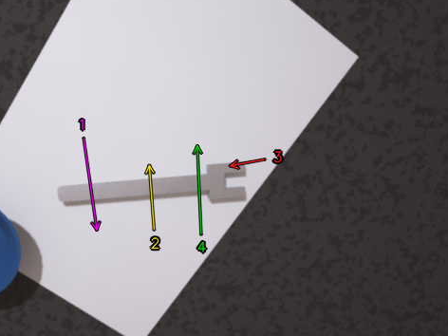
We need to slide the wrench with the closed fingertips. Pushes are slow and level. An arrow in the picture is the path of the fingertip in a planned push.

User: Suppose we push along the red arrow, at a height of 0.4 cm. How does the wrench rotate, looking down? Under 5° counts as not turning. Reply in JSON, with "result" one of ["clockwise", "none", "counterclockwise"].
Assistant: {"result": "none"}
